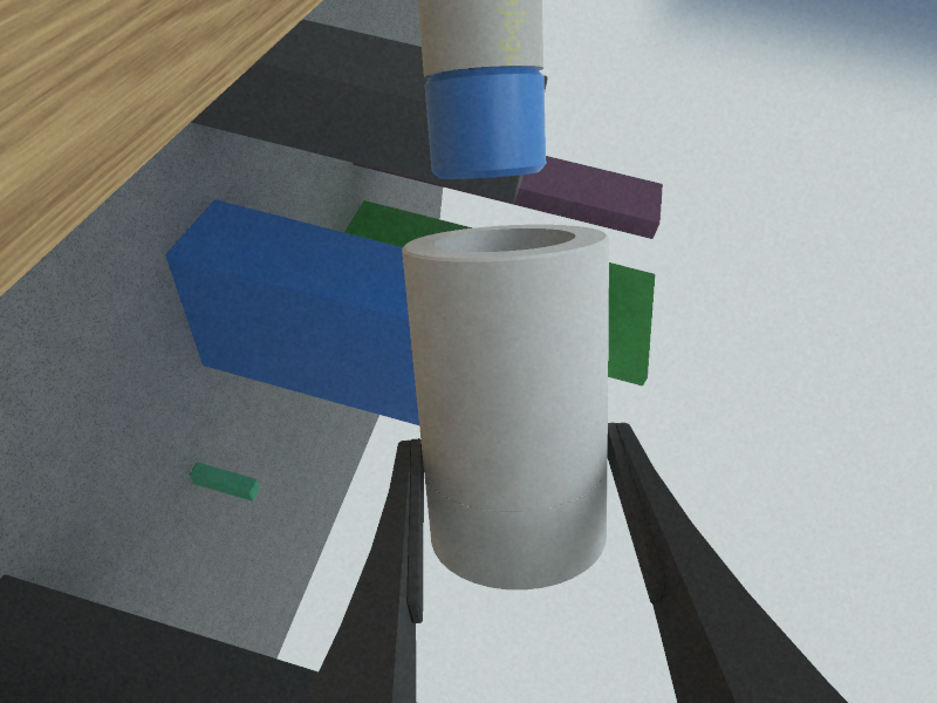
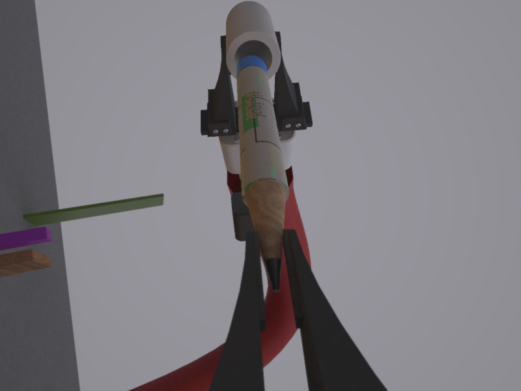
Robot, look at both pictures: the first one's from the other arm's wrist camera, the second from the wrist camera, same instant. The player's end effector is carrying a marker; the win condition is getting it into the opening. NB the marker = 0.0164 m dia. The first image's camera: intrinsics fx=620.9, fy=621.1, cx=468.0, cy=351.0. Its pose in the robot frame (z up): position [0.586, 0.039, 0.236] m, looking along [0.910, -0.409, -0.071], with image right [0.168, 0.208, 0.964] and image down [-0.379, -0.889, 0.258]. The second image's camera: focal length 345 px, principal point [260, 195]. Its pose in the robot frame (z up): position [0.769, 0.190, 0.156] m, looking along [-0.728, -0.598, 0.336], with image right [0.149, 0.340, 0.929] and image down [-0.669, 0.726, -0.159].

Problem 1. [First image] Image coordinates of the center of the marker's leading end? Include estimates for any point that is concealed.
[489, 174]
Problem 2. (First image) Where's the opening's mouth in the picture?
[504, 239]
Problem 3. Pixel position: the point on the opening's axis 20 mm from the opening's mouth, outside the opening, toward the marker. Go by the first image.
[497, 96]
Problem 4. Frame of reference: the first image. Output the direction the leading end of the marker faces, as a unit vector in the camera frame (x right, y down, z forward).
[0.07, 0.94, 0.32]
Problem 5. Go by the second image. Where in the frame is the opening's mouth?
[253, 59]
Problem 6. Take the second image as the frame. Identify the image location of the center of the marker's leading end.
[251, 69]
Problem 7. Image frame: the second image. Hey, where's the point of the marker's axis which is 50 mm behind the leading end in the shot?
[257, 120]
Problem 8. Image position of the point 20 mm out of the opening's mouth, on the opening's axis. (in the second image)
[255, 75]
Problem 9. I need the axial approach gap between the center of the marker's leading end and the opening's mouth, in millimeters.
10 mm
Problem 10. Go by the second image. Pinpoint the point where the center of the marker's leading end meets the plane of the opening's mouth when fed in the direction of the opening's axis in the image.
[250, 62]
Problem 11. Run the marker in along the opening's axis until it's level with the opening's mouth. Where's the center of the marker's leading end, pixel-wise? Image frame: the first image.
[492, 241]
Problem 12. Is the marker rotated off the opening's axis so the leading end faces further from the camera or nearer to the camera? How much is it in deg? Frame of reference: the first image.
0°
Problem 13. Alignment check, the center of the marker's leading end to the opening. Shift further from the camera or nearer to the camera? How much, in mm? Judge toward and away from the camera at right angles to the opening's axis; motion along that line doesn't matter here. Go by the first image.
Further, 1 mm
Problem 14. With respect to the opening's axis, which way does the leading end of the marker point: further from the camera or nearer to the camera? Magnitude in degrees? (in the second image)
0°
